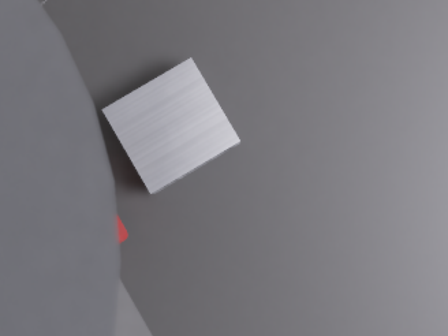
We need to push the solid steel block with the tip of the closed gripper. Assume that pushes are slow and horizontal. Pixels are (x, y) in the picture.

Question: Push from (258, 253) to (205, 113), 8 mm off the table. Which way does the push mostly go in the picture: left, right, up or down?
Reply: up

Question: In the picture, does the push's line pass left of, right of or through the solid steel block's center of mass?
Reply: Right of it

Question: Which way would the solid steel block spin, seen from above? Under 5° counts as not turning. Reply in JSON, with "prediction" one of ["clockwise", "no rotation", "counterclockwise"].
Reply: {"prediction": "counterclockwise"}
